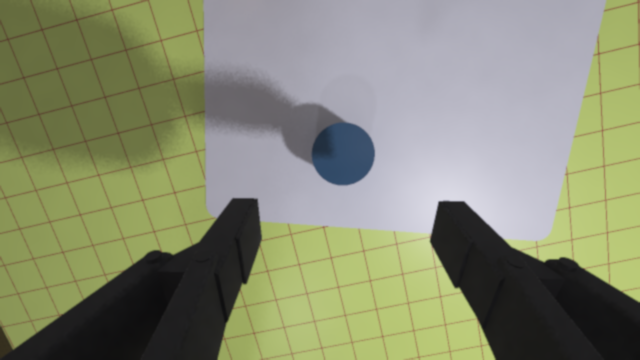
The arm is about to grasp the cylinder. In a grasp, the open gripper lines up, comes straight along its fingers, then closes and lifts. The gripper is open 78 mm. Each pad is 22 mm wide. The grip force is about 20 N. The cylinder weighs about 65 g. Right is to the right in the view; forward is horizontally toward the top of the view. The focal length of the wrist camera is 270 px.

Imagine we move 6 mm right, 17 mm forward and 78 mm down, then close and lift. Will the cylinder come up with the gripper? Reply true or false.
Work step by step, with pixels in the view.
Open fingertips: (293, 161) and (401, 162)
Their height above the table: 48 mm
Way in: clear.
Between the pads: nothing. They close 3 mm short of it.
Answer: false

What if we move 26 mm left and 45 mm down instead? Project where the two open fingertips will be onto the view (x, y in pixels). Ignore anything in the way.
(235, 195) and (361, 196)

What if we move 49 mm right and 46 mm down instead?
(357, 195) and (484, 197)
